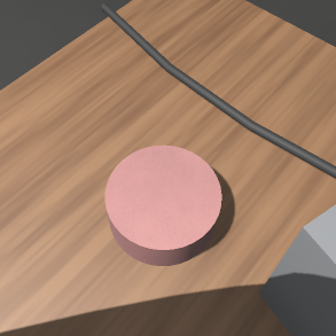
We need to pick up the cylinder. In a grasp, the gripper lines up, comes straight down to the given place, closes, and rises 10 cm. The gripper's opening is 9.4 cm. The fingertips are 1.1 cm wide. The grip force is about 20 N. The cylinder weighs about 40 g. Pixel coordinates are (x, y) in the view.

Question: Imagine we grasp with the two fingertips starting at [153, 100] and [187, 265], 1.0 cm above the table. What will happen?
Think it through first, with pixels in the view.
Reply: Way in: clear.
The fingers overlap it by 1.0 cm from their tips.
Width at the pads: 5.2 cm
Once gripped, the pads press on it head-on.
Weight: about 40 g
Center of mass: [163, 203], 0.5 cm horizontally from the middle of where it's gripped
The pads can hold that.
Answer: It's held firmly, and lifts cleanly.
